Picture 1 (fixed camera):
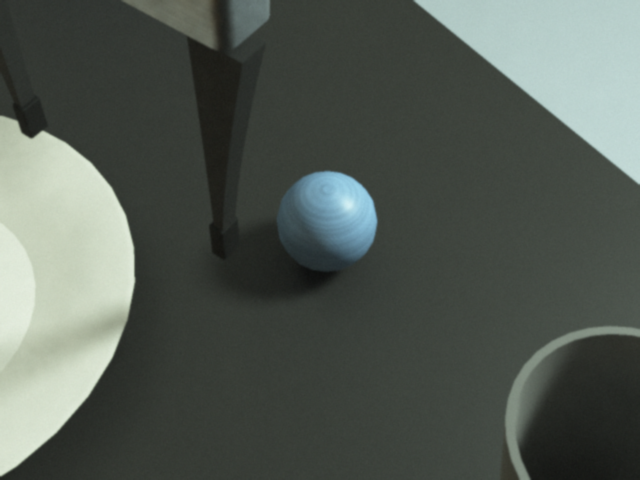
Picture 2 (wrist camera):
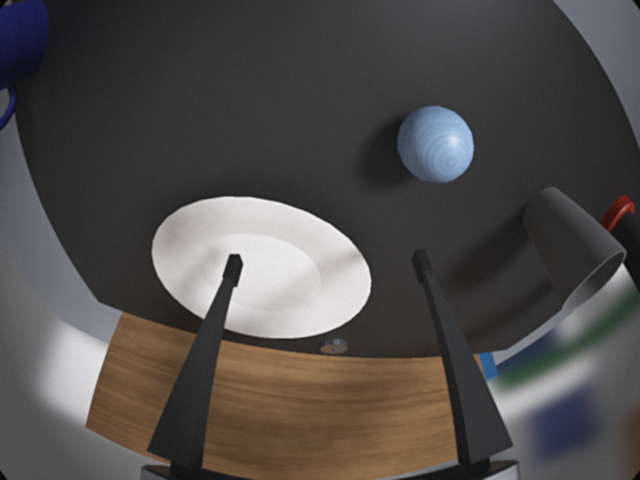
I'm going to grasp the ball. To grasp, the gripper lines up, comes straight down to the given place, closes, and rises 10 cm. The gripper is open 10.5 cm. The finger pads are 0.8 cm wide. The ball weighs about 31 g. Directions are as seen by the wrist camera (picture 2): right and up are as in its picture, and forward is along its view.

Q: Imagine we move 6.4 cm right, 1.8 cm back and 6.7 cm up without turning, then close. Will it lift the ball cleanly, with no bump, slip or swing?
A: Yes.
